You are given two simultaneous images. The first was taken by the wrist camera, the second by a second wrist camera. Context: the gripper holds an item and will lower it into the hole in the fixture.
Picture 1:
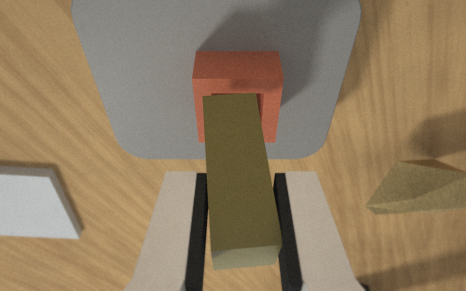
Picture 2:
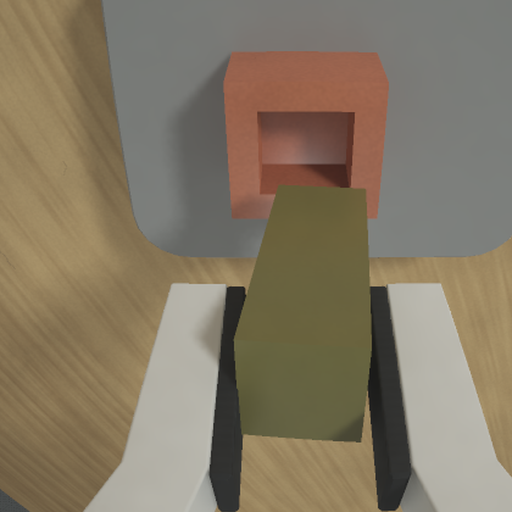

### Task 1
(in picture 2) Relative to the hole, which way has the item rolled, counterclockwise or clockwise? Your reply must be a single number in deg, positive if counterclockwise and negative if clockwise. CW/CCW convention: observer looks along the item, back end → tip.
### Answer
0
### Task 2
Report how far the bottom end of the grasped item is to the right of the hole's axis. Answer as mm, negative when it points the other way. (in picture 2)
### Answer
+1.9
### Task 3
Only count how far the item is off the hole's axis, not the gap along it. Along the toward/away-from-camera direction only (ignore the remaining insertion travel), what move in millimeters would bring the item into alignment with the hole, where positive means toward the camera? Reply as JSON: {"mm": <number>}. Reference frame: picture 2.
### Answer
{"mm": 8.7}
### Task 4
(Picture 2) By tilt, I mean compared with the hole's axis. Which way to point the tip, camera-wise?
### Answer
Toward the camera.
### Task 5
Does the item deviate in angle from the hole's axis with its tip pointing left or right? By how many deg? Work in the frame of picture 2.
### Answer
5° right
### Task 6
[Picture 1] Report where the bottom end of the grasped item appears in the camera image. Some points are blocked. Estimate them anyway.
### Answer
(229, 111)
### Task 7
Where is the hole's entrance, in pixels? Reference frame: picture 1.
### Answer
(237, 113)
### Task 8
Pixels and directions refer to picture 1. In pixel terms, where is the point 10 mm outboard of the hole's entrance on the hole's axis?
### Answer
(237, 135)
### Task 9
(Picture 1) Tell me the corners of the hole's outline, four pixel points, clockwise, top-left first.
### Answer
(210, 93), (264, 93), (260, 131), (213, 131)
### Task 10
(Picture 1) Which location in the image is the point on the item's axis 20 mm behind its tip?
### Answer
(236, 172)
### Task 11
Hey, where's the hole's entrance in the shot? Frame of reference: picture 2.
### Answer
(305, 154)
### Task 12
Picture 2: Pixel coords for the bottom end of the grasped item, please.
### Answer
(320, 225)
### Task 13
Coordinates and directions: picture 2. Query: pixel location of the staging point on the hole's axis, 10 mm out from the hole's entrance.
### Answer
(306, 184)
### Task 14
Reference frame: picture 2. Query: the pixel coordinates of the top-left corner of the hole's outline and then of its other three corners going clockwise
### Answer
(257, 111), (355, 112), (350, 194), (259, 194)
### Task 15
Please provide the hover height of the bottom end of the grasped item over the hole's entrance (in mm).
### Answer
9.1
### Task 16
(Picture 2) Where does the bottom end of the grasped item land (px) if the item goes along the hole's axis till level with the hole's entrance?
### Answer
(318, 196)
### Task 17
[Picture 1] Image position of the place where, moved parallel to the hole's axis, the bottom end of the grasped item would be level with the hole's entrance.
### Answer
(229, 92)
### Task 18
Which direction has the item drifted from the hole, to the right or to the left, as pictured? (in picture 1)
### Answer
It has drifted to the left.
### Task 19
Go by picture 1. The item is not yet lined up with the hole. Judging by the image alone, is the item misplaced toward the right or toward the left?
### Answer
Toward the left
